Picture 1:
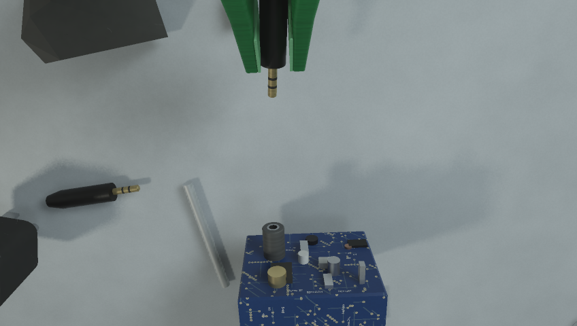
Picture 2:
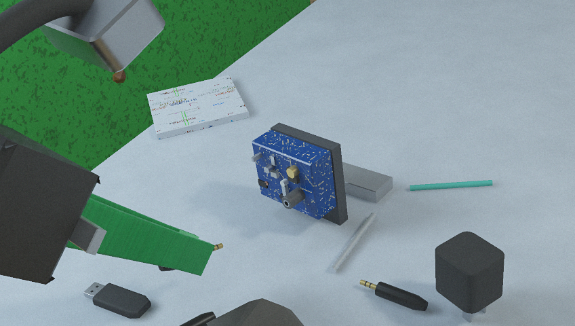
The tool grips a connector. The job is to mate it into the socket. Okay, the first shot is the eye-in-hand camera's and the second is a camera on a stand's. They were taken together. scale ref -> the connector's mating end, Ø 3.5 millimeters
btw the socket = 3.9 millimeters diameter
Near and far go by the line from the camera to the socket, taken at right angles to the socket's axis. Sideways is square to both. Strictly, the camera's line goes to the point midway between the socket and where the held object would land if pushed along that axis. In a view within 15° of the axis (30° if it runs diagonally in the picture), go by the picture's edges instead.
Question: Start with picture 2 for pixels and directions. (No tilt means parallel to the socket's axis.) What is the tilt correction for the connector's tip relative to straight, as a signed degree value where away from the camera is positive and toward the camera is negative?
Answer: -8°
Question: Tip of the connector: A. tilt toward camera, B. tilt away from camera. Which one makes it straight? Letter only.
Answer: A
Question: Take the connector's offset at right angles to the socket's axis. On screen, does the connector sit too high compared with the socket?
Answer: Yes
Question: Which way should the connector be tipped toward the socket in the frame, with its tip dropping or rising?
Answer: rising
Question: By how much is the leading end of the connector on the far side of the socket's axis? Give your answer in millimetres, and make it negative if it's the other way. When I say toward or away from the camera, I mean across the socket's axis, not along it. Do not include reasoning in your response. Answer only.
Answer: +0.8
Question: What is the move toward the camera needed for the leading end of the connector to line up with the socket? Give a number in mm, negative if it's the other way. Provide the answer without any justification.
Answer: +0.8
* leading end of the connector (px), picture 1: (272, 96)
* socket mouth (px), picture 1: (273, 227)
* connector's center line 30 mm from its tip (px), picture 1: (273, 20)
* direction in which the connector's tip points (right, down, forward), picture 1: [-0.04, 0.79, 0.61]
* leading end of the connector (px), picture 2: (222, 245)
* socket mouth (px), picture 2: (286, 203)
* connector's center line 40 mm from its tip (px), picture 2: (171, 262)
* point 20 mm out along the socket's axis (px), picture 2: (267, 217)
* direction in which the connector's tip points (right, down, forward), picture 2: [0.73, -0.19, 0.65]
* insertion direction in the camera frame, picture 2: [0.68, -0.46, 0.57]
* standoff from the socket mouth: 60.5 mm
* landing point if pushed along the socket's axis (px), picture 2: (283, 200)
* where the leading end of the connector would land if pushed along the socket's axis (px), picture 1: (278, 228)
